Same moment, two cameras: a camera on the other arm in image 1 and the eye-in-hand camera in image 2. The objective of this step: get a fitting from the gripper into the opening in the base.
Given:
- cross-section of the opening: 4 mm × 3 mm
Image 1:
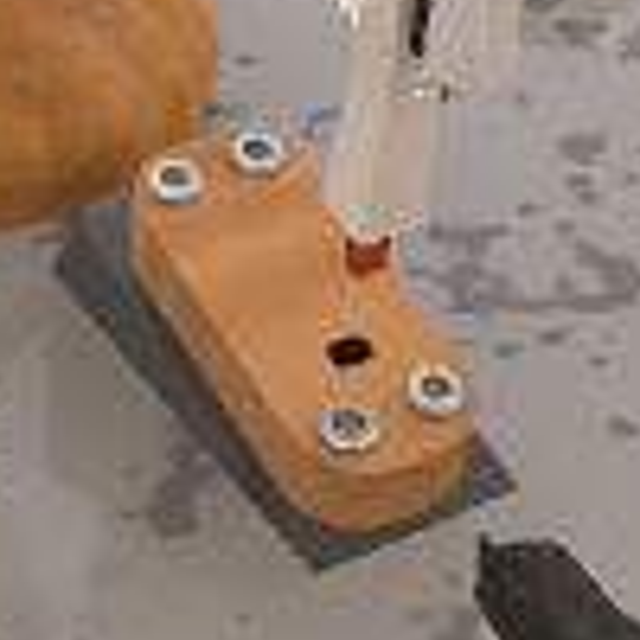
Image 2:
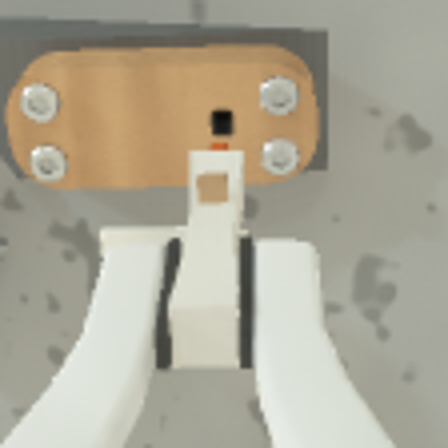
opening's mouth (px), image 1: (349, 351)
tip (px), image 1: (364, 266)
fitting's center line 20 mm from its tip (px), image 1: (391, 103)
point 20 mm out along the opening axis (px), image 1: (375, 202)
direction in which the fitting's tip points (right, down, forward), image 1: [-0.10, 0.68, 0.73]
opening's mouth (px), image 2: (222, 123)
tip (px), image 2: (219, 154)
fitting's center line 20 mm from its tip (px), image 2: (214, 218)
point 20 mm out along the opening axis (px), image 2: (217, 178)
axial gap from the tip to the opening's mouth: 11.9 mm
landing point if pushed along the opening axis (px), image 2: (222, 123)
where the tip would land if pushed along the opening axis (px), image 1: (349, 351)
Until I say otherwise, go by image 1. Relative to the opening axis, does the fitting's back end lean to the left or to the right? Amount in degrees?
0.0°
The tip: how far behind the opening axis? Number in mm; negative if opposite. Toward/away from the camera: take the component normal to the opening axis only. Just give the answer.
0.0
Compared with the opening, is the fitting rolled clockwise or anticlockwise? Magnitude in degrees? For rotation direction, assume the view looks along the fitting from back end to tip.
Hard to tell from this view: somewhere between 15.0° clockwise and 25.0° anticlockwise. I'd look again from closer, or from another side.
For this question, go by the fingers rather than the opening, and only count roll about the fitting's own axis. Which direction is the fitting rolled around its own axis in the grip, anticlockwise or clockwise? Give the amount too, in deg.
Can't tell exactly from this view: somewhere between 12.0° clockwise and 28.0° anticlockwise. I'd look again from closer, or from another side.
